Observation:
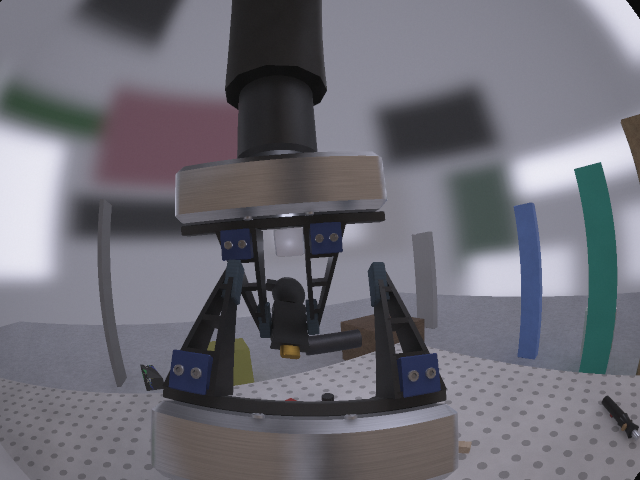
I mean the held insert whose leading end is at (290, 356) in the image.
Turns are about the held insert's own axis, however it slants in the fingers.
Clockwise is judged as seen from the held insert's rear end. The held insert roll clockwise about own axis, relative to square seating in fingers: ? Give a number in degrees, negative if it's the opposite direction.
-18.0

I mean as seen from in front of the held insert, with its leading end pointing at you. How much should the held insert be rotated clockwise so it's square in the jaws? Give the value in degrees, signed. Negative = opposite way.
-18.0

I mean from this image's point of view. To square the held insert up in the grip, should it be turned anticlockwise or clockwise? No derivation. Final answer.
anticlockwise
